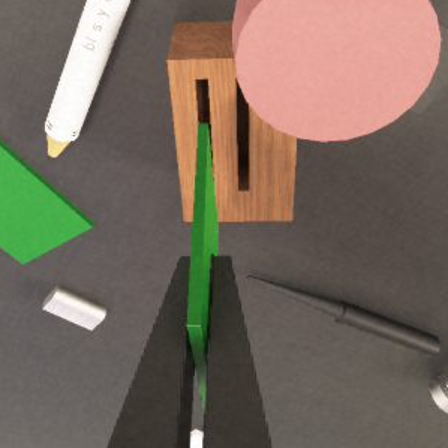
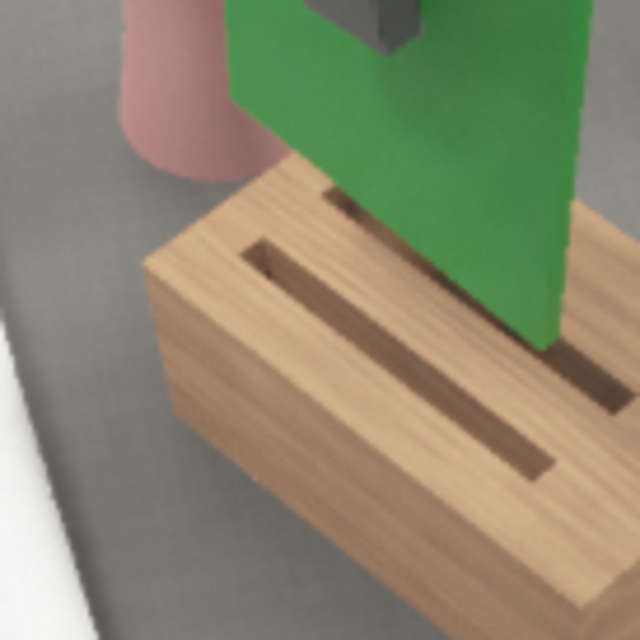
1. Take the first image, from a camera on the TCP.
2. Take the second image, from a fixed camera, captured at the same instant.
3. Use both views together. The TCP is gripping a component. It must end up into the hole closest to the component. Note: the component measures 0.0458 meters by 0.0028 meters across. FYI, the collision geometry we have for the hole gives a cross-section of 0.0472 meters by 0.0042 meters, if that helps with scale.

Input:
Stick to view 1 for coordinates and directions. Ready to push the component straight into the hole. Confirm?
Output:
Not yet. Tilt the component's tail end 6.4 degrees to the near side, pivoting on its leading end. Move the component 0.002 m left. Then push it straight in.
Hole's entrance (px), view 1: (205, 139)
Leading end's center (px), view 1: (209, 179)
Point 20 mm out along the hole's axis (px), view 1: (203, 177)
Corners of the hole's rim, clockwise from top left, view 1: (195, 79), (208, 78), (214, 191), (203, 191)
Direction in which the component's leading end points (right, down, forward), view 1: [0.03, -0.68, 0.74]
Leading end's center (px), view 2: (391, 216)
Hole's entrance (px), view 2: (394, 356)
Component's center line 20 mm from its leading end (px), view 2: (393, 89)
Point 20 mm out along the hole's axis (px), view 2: (380, 233)
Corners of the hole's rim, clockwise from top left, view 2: (236, 255), (263, 235), (559, 461), (532, 483)
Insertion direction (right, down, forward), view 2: [-0.01, 0.53, 0.85]
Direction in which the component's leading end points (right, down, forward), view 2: [-0.10, 0.46, 0.88]
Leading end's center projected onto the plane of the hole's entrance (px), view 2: (405, 345)
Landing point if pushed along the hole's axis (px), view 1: (211, 138)
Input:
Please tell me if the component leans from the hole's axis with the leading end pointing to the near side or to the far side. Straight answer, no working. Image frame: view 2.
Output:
Far side
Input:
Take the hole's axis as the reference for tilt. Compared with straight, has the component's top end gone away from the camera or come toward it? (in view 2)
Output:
Toward
